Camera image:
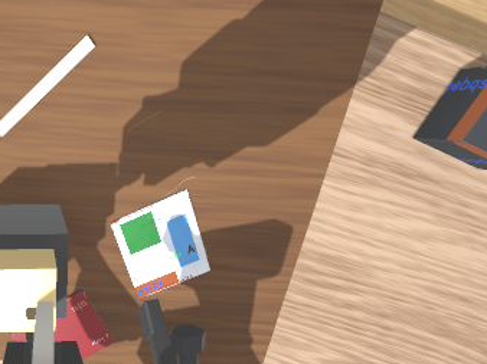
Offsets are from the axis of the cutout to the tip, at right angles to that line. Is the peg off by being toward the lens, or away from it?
Toward the lens, 5 mm.

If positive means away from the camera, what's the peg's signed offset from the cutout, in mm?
-5 mm

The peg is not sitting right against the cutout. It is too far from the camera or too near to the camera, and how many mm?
Too near to the camera, by 5 mm.

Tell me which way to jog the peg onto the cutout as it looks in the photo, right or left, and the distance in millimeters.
Left, 5 millimeters

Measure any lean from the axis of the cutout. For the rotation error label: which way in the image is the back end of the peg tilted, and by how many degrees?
Left, 2°
